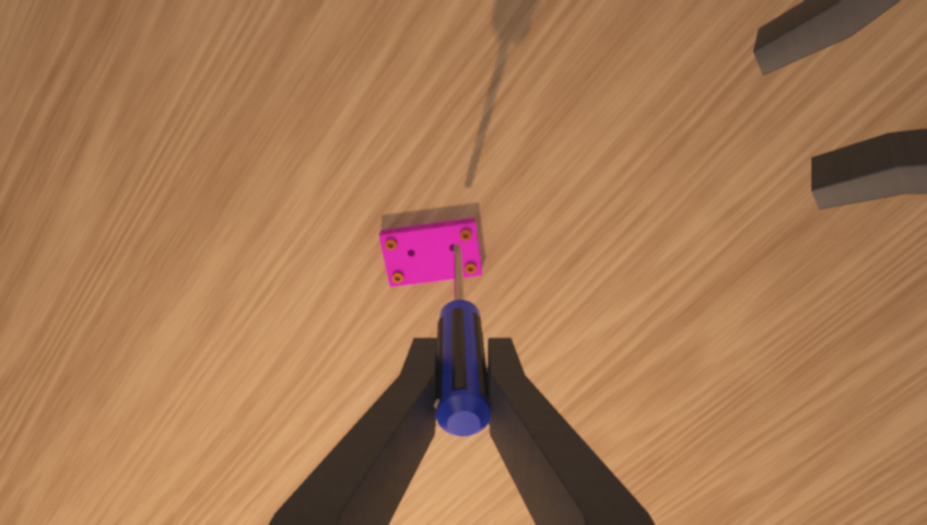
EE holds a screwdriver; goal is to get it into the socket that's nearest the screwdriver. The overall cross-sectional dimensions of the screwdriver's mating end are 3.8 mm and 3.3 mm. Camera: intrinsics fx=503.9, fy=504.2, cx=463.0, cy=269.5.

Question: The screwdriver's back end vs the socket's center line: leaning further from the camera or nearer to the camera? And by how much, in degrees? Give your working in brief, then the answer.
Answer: If it were straight, the screwdriver would be seen about 20° from end-on
It's seen about 24° from end-on
Its back end leans 24 - 20 = 4° further from the camera, so its tip points nearer to the camera
Answer: further, 4°
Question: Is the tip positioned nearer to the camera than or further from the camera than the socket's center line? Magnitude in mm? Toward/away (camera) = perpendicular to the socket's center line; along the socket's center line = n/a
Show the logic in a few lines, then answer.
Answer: Tip at [457, 247], socket at [453, 247]
Gap along the axis ≈ 15.3 mm
Pushed straight in, it lands at [457, 236]
Its miss has a component of 11.5 px nearer to the camera
Scale that way ≈ 1.87 px/mm
Offset = 11.5 / 1.87 = 6.1 mm
Answer: nearer, 6.1 mm
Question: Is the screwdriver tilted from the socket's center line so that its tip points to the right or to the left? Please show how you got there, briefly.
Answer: Tip at [457, 247]
50 mm back along its center line: [459, 299]
If it were straight, that would be at [455, 292]
The difference has a component of 3.5 px to the right
At about 2.61 px/mm, that's 3.5 / 2.61 = 1.3 mm
Its back end leans asin(1.3 / 50) = 1° that way, so its tip points to the left
Answer: left
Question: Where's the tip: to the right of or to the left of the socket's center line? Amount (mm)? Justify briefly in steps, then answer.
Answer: Tip at [457, 247], socket at [453, 247]
Gap along the axis ≈ 15.3 mm
Pushed straight in, it lands at [457, 236]
Its miss has a component of 4.0 px to the right
Scale that way ≈ 1.99 px/mm
Offset = 4.0 / 1.99 = 2.0 mm
Answer: right, 2.0 mm
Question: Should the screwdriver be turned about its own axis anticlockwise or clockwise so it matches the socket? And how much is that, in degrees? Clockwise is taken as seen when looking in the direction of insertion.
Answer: Can't tell exactly from this view: probably between 0° and 36° anticlockwise. A closer look or another angle would help.
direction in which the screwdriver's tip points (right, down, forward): [-0.03, -0.44, 0.90]
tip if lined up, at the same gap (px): [452, 258]
